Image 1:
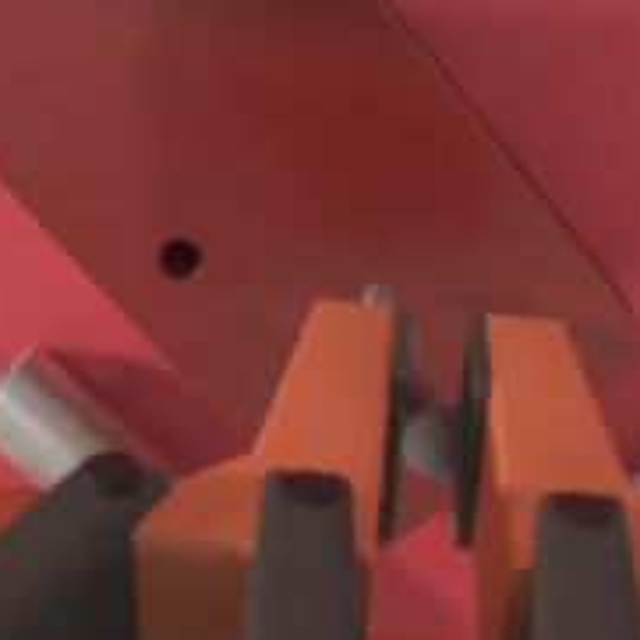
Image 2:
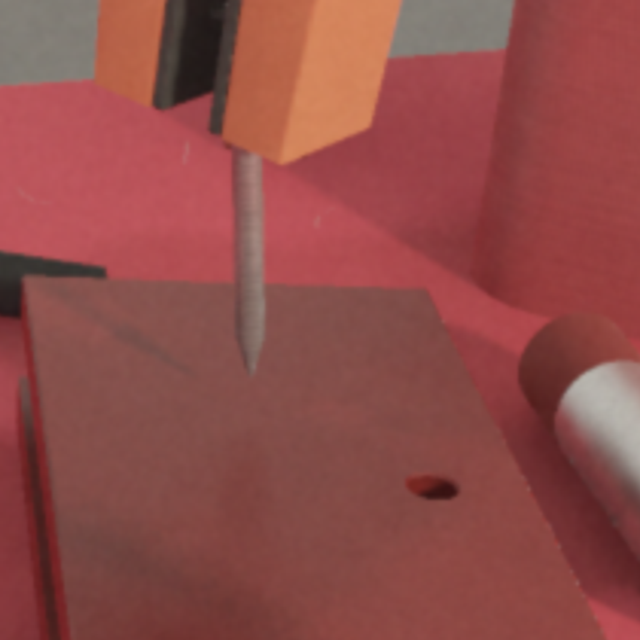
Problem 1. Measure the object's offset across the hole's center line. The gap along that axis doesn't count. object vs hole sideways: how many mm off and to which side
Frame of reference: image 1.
27.8 mm, right
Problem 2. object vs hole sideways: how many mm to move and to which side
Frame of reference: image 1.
27.8 mm, left
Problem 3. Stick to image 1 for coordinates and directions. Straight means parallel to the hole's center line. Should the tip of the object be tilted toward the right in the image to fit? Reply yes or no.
yes
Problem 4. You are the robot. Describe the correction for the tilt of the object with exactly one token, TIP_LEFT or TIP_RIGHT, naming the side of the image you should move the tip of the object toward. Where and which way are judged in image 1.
TIP_RIGHT
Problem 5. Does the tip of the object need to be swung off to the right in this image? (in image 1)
Yes.
